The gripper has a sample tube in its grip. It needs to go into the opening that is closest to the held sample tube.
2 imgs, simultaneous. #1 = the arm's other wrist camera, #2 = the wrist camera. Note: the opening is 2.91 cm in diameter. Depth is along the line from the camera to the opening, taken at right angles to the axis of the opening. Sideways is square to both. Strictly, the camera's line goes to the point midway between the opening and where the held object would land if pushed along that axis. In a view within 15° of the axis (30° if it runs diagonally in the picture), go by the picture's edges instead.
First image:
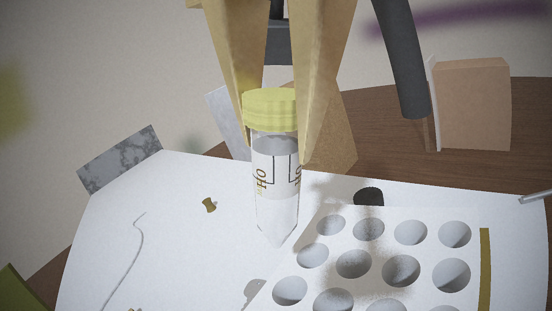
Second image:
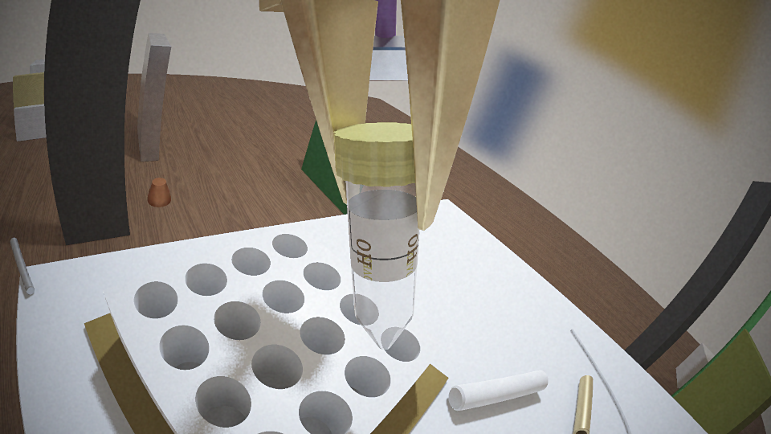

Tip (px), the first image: (276, 245)
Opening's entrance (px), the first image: (289, 290)
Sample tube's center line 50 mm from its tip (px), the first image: (276, 184)
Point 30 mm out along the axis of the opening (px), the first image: (275, 268)
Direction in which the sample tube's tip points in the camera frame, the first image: [0.00, 0.89, 0.45]
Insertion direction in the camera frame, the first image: [0.36, 0.86, 0.35]
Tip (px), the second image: (384, 344)
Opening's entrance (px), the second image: (368, 376)
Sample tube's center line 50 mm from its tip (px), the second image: (384, 259)
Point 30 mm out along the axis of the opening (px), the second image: (386, 350)
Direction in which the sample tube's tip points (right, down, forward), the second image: [0.00, 0.89, 0.45]
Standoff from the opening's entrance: 44 mm
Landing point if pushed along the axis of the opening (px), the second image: (356, 385)
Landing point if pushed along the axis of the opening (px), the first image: (296, 280)
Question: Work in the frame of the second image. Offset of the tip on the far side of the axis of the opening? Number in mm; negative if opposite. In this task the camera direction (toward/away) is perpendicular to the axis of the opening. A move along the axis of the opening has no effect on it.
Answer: -10
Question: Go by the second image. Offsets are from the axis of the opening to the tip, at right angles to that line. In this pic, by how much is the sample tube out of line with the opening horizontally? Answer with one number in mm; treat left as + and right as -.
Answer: +2 mm
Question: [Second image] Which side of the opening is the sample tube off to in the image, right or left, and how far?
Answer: Left, 2 mm
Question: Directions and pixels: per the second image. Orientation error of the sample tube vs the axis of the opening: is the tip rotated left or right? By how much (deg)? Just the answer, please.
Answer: Right, 21°
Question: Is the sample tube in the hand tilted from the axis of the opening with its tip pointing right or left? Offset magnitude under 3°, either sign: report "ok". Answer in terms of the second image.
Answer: Right
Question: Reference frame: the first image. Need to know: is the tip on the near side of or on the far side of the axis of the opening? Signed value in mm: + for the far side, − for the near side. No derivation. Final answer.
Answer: 5
